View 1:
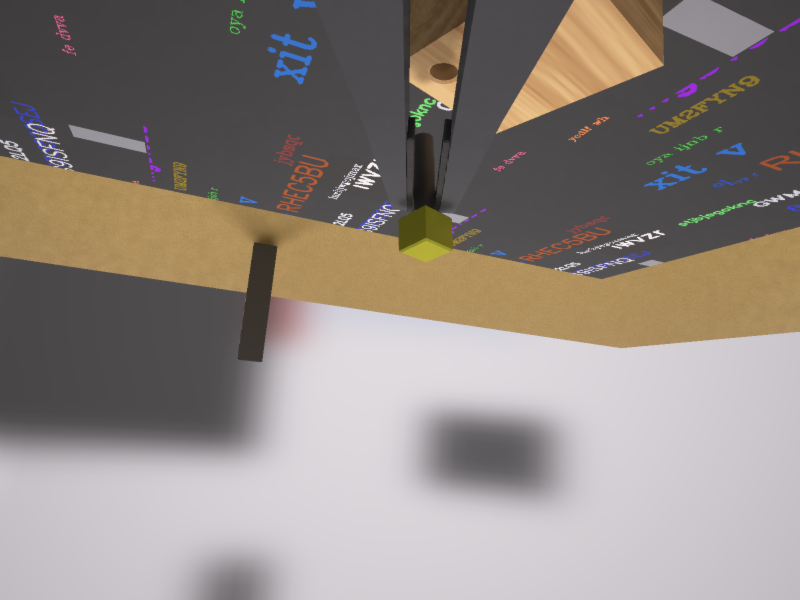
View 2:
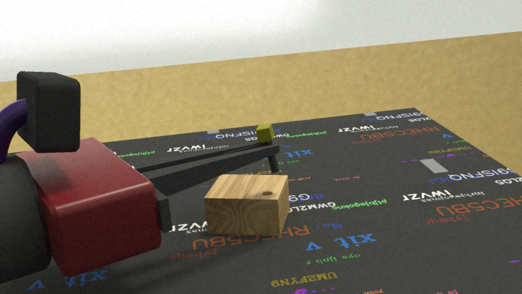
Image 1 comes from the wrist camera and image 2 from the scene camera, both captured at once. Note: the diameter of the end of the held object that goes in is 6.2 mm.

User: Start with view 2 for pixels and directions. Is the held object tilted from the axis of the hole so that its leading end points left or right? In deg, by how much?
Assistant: 10 degrees right
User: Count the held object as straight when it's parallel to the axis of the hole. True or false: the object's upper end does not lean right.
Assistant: true
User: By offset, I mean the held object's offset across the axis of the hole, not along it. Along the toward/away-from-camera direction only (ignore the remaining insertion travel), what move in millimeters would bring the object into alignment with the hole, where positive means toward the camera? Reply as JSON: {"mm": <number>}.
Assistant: {"mm": -1}
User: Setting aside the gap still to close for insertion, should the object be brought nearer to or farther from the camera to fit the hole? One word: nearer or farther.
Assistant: farther
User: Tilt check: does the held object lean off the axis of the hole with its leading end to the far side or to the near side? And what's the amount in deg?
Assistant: 0 degrees
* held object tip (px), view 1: (422, 139)
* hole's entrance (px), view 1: (443, 73)
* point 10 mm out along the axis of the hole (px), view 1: (441, 105)
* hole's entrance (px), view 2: (267, 192)
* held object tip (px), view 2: (275, 171)
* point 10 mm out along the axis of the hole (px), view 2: (266, 180)
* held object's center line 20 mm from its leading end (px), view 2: (268, 146)
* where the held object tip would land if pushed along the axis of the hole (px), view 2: (276, 192)
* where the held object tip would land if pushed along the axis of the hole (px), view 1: (427, 85)
